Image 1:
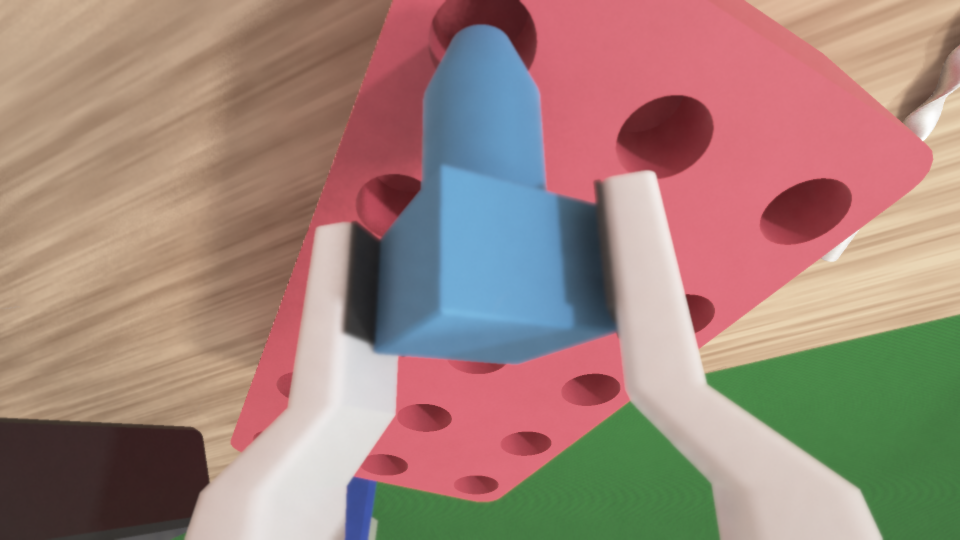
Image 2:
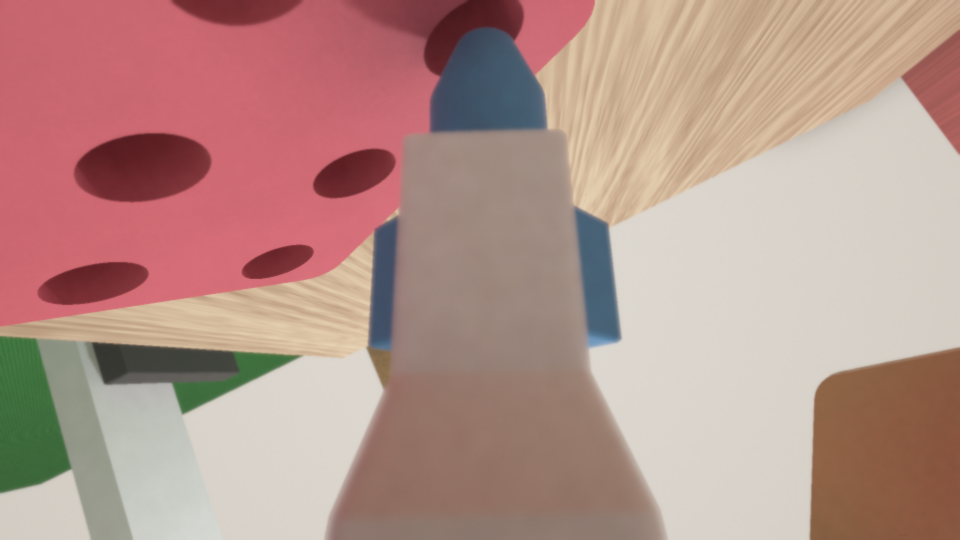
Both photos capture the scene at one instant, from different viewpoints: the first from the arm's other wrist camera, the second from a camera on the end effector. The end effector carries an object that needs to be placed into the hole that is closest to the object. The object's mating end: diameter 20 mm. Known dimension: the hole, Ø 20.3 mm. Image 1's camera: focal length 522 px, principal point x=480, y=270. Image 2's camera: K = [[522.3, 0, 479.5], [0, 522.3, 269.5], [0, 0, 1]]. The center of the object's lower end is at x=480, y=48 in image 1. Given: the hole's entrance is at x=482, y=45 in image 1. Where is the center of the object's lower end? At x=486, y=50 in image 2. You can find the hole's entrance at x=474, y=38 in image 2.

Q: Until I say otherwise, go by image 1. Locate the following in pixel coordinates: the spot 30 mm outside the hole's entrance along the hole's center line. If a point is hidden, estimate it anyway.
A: x=483, y=127
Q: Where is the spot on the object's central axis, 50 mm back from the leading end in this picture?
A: x=487, y=316
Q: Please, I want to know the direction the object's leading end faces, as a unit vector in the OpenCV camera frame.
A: [-0.02, -0.94, 0.35]
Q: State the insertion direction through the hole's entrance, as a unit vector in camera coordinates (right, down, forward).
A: [0.00, -0.70, 0.71]
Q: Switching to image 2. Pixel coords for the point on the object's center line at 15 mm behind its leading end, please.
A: x=488, y=120
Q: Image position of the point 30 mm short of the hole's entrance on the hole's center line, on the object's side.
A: x=548, y=176
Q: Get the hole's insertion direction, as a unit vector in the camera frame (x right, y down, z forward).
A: [-0.43, -0.88, 0.21]
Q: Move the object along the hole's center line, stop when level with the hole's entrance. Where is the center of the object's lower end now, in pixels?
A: x=478, y=36
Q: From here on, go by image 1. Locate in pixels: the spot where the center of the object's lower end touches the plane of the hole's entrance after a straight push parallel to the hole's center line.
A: x=480, y=41
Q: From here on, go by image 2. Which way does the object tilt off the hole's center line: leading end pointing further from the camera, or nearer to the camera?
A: Further
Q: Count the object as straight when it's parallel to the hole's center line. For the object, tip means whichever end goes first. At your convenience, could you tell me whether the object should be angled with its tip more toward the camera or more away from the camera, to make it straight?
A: Toward
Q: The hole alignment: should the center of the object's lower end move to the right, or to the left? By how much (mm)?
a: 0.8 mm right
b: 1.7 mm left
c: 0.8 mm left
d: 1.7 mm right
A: c
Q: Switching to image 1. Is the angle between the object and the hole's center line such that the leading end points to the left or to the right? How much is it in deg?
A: Left, 1°
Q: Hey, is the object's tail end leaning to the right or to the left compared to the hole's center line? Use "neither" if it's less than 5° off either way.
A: neither
